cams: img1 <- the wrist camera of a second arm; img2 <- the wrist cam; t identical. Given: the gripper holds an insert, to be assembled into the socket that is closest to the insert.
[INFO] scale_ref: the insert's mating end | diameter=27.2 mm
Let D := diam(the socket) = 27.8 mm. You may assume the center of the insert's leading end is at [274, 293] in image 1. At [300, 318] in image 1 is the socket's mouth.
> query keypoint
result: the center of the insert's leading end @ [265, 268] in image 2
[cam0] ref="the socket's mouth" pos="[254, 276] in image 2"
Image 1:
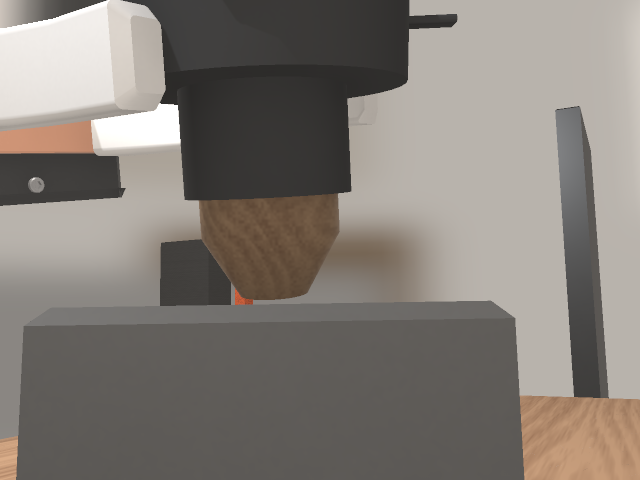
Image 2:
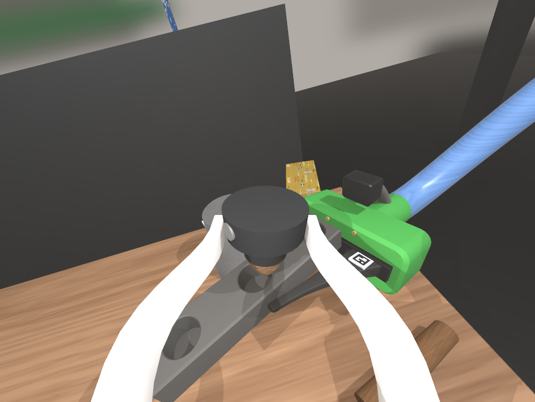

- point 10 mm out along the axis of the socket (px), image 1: [299, 271]
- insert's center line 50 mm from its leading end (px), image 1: [259, 37]
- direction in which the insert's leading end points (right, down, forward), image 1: [0.05, 0.99, 0.10]
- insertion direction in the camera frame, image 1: [0.02, 0.99, -0.14]
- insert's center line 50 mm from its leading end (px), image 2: [265, 217]
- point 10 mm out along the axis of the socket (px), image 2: [251, 268]
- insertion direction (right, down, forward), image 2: [0.21, 0.78, 0.60]
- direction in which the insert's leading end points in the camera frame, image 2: [0.00, 0.86, 0.51]
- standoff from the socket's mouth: 4.9 mm
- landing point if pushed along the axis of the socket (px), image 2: [266, 272]
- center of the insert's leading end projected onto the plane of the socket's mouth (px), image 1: [274, 317]

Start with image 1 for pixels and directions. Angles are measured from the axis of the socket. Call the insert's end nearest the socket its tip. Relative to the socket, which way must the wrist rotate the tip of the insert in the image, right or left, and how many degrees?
Left, 2.6 degrees

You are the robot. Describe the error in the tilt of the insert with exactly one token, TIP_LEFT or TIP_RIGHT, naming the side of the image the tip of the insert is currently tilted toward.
TIP_RIGHT

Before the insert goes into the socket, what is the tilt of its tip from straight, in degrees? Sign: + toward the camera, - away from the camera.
-13.6°

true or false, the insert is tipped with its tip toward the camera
false

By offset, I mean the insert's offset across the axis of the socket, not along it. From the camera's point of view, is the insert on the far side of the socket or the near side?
The near side
